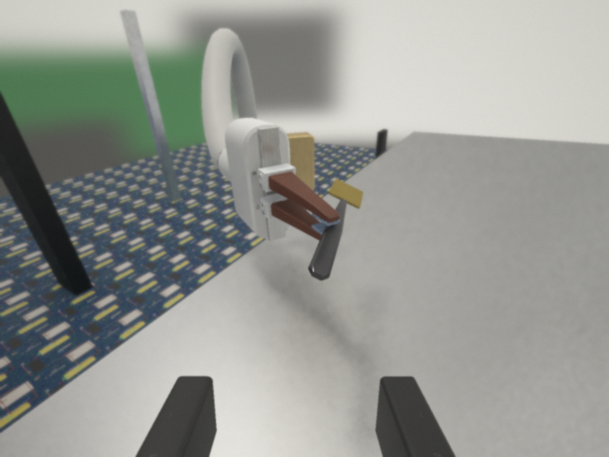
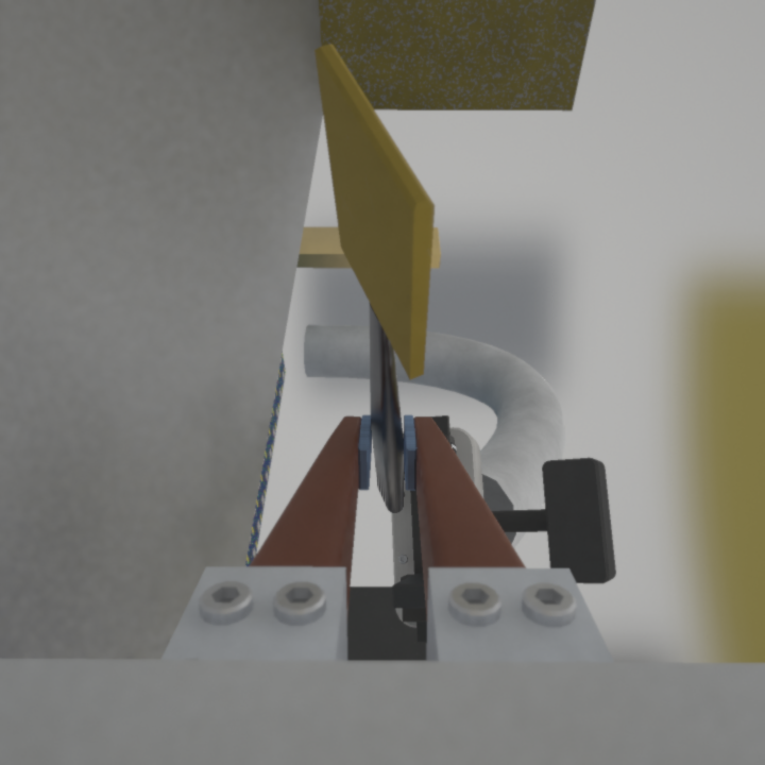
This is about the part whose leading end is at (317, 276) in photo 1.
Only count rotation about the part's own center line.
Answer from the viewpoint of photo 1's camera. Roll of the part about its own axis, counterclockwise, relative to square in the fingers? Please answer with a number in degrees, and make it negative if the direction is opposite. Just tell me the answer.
-24.0

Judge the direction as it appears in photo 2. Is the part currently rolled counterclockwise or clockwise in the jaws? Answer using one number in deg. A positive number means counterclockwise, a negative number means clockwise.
24.0

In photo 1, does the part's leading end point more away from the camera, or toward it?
Toward
